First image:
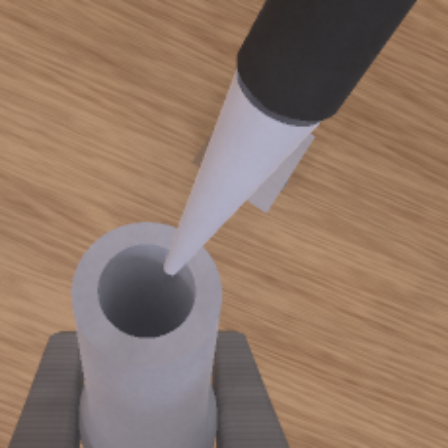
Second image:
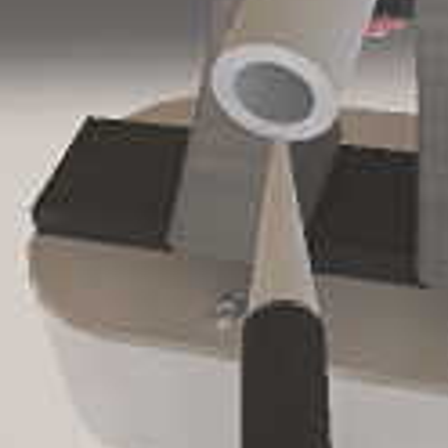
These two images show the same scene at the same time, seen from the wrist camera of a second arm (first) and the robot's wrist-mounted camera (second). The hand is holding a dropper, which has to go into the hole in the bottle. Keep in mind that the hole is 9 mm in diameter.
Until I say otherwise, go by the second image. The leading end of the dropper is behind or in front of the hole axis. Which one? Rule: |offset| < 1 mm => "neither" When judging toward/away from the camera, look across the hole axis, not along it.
neither
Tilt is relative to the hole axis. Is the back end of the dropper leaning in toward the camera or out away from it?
toward
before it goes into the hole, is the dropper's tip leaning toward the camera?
no
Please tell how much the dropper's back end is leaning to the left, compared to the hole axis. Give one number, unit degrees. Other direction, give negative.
-15
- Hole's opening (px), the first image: [146, 288]
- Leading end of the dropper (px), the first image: [170, 268]
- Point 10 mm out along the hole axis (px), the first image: [146, 230]
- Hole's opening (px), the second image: [273, 93]
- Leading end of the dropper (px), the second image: [279, 140]
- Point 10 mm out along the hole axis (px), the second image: [245, 164]
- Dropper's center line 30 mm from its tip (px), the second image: [284, 392]
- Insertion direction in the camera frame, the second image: [0.26, -0.63, 0.73]
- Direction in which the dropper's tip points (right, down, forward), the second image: [-0.03, -0.59, 0.80]
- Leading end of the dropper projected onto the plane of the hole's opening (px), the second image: [294, 102]
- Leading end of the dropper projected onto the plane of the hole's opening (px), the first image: [169, 298]
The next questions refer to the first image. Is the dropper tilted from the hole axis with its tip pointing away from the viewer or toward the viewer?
Toward
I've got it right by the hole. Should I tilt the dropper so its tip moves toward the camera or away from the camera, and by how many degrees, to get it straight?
Tip away from the camera, 3°
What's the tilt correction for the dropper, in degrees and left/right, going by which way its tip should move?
17° right
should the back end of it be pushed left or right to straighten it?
left
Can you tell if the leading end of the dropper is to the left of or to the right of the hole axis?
Right
